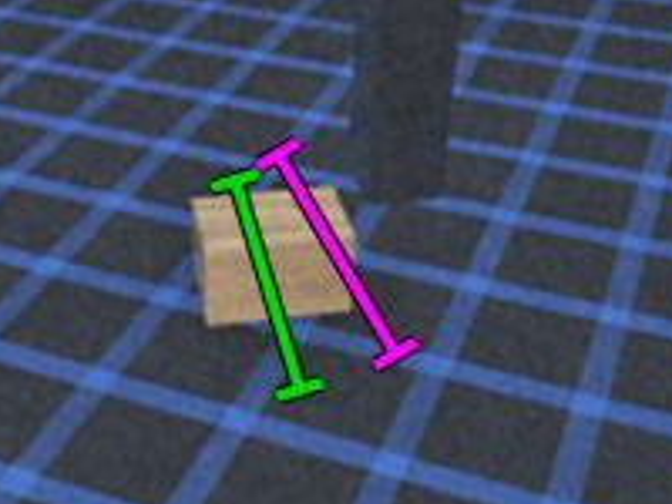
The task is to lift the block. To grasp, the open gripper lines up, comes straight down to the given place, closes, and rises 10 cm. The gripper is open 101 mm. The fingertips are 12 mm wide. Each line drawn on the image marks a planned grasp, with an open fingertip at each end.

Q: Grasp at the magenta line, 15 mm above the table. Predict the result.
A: It's held firmly, and lifts cleanly.
